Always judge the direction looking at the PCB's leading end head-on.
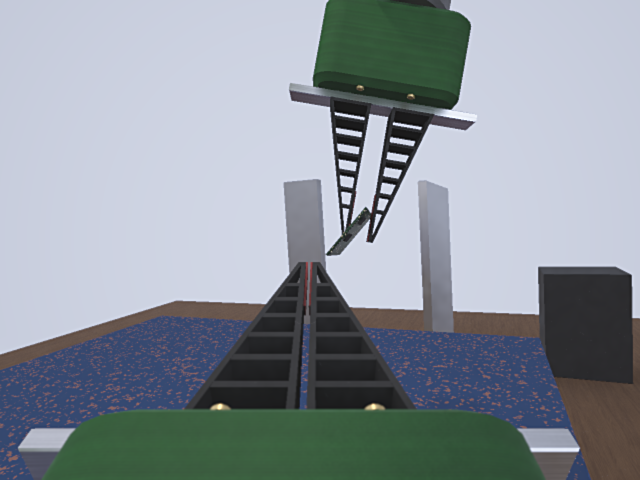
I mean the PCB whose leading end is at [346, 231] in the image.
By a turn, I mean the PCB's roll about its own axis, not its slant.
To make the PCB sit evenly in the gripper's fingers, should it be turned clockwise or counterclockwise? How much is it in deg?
Counterclockwise, 30°
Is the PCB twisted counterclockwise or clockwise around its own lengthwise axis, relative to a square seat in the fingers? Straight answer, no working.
Clockwise
